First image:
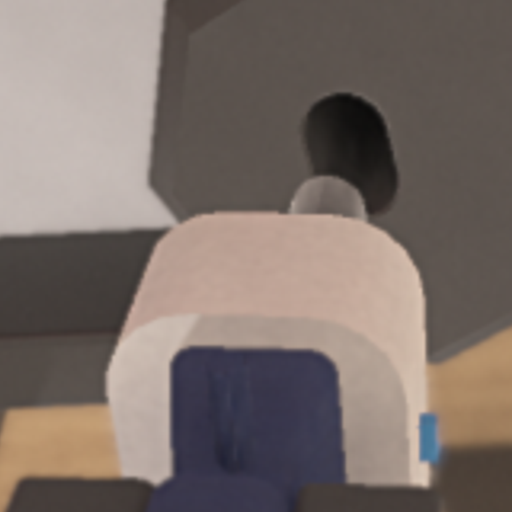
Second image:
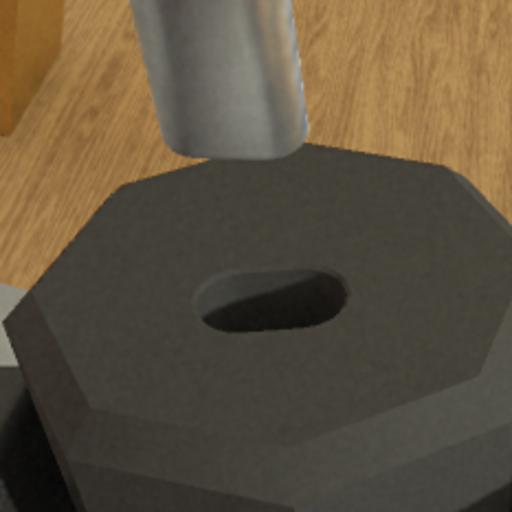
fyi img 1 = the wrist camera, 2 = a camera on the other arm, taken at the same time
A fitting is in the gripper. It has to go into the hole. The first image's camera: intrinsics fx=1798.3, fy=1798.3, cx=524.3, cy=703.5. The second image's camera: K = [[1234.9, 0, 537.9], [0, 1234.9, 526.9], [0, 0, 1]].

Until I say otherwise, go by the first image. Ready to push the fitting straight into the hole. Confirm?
No. Roll the fitting 10° counterclockwise, as seen from its tail end. Then guide it straight in.

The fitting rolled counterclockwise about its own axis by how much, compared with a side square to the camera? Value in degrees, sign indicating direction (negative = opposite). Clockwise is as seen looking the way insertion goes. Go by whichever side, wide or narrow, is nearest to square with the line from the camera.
16
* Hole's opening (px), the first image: [351, 157]
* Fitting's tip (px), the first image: [331, 230]
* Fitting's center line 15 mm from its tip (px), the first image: [301, 354]
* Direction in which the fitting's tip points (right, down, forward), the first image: [0.04, -0.68, 0.73]
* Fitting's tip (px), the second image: [236, 136]
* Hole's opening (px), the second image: [271, 297]
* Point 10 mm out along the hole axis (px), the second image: [246, 154]
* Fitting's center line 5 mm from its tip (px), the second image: [220, 50]
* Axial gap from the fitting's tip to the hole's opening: 11 mm
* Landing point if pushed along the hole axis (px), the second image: [265, 297]
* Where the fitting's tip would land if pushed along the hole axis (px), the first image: [350, 152]
